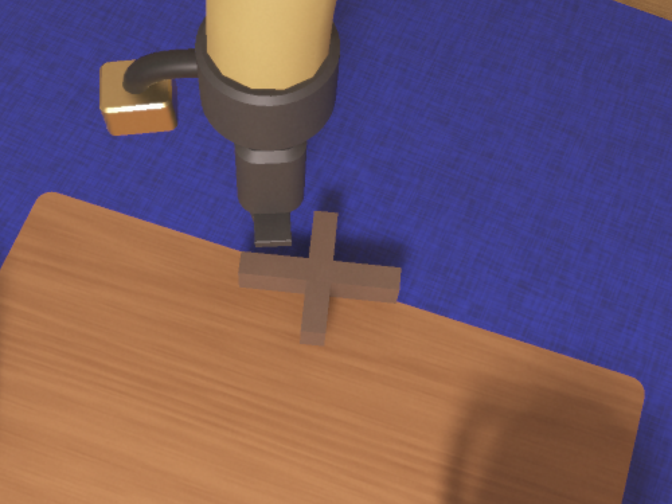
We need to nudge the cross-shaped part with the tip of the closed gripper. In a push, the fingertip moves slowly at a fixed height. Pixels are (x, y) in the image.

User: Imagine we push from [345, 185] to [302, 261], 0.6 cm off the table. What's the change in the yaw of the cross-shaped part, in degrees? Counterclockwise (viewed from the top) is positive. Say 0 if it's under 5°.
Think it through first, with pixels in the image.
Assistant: In the image, it goes mostly down.
The center of mass is at [319, 277].
The push's line passes left of the center of mass.
Pushing down, left of the center of mass, turns it counterclockwise.
Answer: 22
